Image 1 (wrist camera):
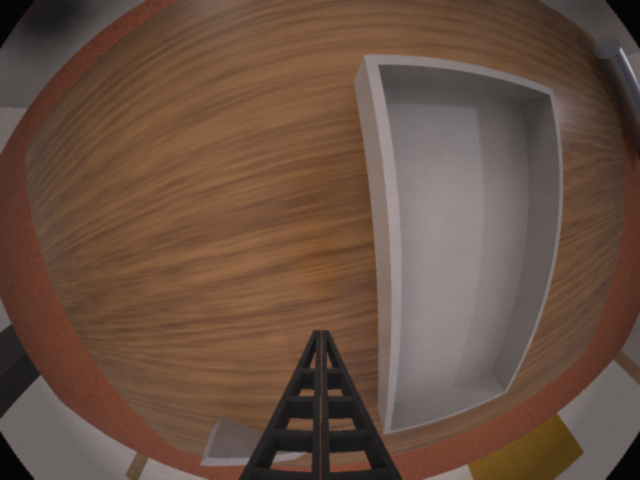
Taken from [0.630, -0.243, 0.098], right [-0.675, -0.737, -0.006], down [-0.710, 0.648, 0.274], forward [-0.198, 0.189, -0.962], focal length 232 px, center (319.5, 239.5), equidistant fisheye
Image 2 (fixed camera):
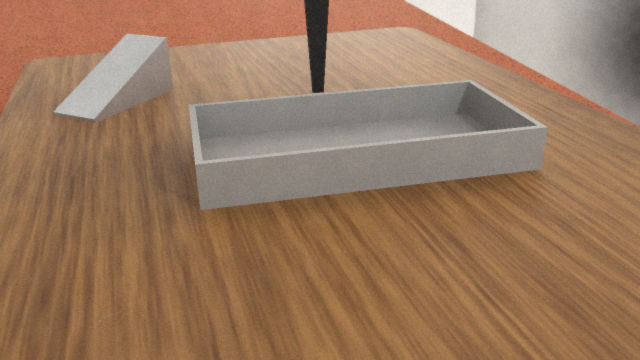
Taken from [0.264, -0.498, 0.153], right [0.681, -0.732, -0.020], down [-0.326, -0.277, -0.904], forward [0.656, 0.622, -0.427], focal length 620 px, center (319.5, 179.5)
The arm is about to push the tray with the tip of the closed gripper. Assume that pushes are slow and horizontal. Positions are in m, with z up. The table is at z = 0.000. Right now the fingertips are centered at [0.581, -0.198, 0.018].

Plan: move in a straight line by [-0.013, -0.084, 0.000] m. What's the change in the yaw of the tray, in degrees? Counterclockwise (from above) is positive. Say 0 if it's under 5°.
-26

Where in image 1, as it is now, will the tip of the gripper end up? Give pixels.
[485, 234]
